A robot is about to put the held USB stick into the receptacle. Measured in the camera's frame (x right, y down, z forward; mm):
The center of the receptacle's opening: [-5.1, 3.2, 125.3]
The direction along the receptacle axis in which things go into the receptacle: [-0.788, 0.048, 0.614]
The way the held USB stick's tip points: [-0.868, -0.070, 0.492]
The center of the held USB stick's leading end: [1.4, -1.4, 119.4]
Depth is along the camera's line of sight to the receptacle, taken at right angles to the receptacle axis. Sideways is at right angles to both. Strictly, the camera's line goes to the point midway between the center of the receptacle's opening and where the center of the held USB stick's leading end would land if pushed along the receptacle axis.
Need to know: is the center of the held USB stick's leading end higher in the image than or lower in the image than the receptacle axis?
Higher
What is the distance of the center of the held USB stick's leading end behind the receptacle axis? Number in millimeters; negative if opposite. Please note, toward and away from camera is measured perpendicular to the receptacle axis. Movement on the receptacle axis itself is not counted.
-0.5
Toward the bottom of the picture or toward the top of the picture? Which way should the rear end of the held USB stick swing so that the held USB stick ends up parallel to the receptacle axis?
Up
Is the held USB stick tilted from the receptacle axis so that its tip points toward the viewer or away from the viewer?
Toward
